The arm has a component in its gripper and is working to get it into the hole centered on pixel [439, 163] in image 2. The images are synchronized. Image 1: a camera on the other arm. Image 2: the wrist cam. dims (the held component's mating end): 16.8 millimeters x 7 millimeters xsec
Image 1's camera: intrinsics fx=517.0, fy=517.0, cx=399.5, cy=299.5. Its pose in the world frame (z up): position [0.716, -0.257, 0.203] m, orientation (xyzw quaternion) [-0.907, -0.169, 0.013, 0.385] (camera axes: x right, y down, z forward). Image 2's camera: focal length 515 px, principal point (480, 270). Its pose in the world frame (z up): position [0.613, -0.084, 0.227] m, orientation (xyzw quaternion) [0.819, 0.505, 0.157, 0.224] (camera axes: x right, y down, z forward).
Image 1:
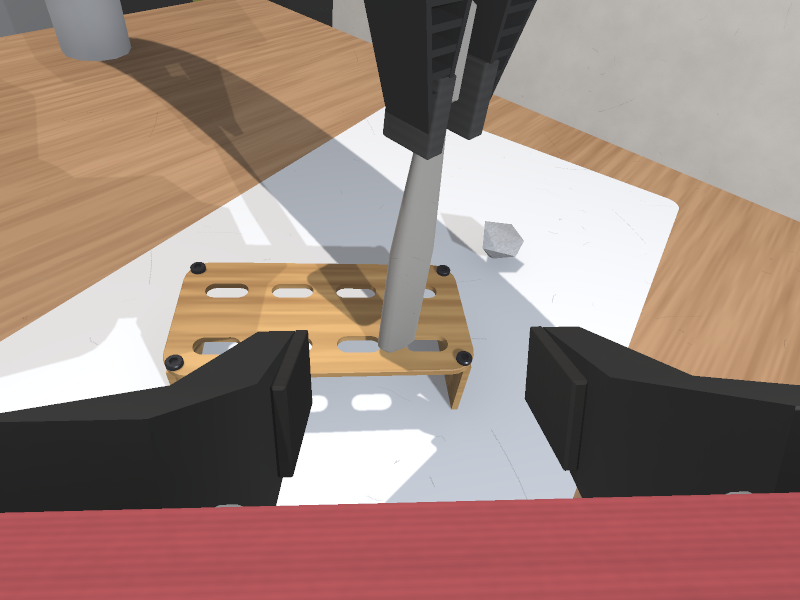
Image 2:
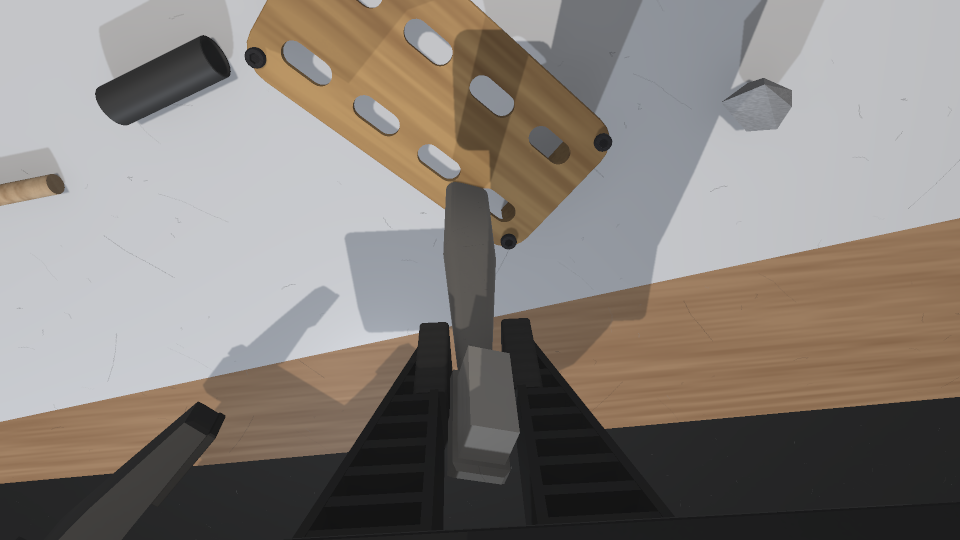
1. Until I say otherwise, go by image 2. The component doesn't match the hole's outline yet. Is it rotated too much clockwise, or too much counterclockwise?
It's rotated too much counterclockwise.
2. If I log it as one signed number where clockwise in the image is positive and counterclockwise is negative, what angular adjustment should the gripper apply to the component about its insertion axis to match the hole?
24°
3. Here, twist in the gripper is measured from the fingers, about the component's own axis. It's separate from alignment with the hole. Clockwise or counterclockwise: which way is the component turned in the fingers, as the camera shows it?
clockwise
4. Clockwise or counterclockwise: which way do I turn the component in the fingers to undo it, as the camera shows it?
counterclockwise
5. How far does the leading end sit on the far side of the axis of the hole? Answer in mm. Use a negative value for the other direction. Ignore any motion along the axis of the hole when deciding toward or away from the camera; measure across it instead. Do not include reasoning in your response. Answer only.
10.2
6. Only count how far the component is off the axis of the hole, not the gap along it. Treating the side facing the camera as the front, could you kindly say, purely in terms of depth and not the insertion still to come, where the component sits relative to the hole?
Behind it
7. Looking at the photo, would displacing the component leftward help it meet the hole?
Yes
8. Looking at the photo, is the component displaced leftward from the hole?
No
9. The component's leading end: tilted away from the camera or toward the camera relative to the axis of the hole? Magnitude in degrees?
0°
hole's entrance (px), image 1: (359, 344)
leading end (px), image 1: (395, 346)
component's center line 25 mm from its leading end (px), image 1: (402, 305)
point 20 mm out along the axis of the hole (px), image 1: (361, 311)
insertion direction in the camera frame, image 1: [-0.11, 0.70, 0.70]
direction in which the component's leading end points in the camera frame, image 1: [-0.12, 0.70, 0.70]
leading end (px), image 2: (466, 189)
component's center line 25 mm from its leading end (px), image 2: (468, 217)
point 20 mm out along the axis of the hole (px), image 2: (437, 182)
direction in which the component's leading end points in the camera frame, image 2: [-0.04, -0.53, 0.85]
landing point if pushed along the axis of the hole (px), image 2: (466, 189)
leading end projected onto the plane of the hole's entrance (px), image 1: (395, 346)
